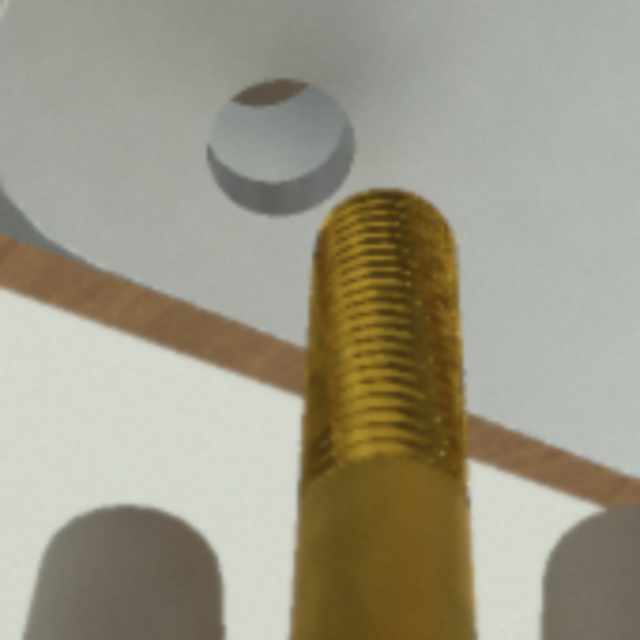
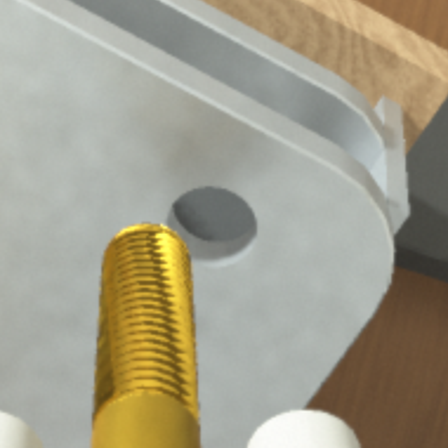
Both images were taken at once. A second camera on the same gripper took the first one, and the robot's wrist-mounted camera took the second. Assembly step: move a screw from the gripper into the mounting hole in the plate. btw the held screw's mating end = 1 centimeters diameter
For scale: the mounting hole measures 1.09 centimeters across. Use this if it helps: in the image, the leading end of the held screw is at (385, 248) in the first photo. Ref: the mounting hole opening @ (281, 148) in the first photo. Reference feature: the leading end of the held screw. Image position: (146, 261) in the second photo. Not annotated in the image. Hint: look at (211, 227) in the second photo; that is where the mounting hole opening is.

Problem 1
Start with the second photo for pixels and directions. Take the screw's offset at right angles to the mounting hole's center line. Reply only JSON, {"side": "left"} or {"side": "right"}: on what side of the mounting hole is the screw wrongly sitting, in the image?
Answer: {"side": "left"}

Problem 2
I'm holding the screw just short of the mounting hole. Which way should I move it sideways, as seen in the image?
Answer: Right.

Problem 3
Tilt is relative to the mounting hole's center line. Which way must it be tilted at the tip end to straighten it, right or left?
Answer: right

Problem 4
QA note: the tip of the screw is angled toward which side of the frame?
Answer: Left

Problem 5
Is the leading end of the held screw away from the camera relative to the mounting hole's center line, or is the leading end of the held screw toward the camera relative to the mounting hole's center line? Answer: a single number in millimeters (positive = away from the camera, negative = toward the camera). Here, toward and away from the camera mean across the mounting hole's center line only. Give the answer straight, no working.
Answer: -1.2

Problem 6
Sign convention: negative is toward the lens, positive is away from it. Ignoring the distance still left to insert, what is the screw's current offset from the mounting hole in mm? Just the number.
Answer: -1.2

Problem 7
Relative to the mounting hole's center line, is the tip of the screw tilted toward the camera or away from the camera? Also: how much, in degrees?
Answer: away, 3.1°

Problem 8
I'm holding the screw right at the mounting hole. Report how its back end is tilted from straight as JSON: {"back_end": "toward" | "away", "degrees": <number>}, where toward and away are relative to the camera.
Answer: {"back_end": "toward", "degrees": 3.1}
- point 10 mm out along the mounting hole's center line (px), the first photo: (293, 205)
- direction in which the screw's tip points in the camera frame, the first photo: [0.00, -0.46, 0.89]
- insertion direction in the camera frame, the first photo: [-0.13, -0.42, 0.90]
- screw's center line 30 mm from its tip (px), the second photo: (146, 416)
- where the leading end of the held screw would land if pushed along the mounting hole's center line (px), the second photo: (160, 207)
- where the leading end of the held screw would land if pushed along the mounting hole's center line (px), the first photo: (363, 173)
